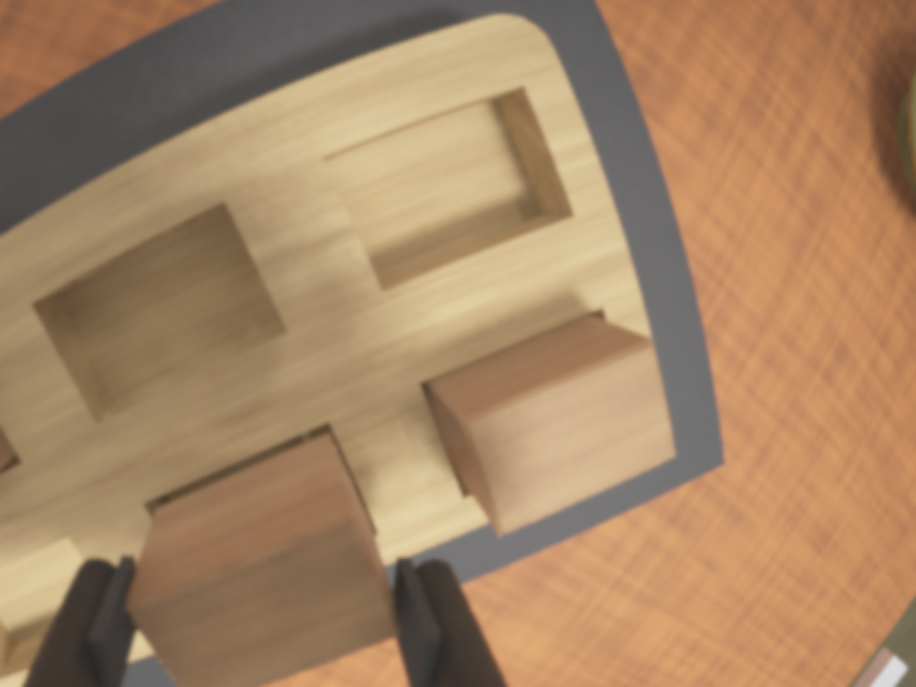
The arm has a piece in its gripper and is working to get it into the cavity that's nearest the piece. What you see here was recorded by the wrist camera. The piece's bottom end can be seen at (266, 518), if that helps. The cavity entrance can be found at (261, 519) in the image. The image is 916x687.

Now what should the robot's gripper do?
It's lined up and straight, so guide it straight in.
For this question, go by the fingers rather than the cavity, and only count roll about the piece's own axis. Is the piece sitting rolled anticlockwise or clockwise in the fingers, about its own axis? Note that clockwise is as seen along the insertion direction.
anticlockwise
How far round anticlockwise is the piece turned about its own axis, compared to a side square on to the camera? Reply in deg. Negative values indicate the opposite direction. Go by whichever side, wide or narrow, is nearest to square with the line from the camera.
25
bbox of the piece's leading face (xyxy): [163, 437, 367, 590]
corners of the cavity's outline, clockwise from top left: (142, 503), (329, 421), (379, 534), (203, 604)
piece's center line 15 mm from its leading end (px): (265, 566)
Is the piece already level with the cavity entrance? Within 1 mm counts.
yes
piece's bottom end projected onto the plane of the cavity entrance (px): (266, 517)
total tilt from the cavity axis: 1°
